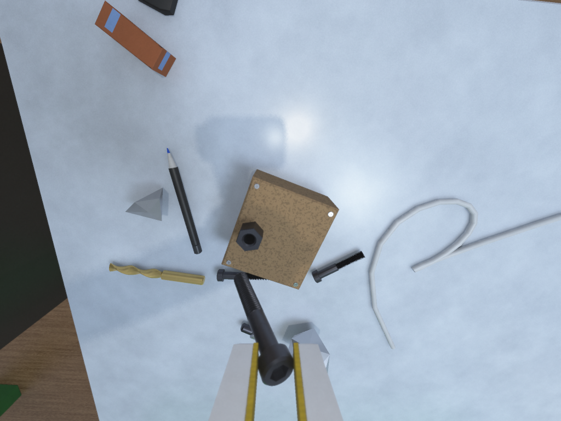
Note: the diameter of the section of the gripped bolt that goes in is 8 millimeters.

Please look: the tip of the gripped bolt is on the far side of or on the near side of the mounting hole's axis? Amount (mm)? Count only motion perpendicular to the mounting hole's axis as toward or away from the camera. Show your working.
Tip at (240, 278), mounting hole at (249, 240)
Gap along the axis ≈ 40.6 mm
Pushed straight in, it lands at (248, 244)
Its miss has a component of 3.9 px to the far side
Scale that way ≈ 1.2 px/mm
Offset = 3.9 / 1.2 = 3.2 mm
=> 3.2 mm to the far side
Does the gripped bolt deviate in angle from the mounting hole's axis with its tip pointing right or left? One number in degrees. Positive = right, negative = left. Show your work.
Tip at (240, 278)
50 mm back along its center line: (273, 357)
If it were straight, that would be at (217, 368)
The difference has a component of 52.2 px right
At about 2.8 px/mm, that's 52.2 / 2.8 = 18.6 mm
Its tail end leans asin(18.6 / 50) = 22° that way, so its tip points left
=> -22
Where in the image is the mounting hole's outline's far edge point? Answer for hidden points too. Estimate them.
(247, 245)
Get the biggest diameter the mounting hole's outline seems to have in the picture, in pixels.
12
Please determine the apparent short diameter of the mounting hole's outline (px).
10
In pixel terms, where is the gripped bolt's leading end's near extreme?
(241, 272)
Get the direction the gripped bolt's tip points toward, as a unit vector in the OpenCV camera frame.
[-0.38, -0.29, 0.88]
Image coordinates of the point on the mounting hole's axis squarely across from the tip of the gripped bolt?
(240, 273)
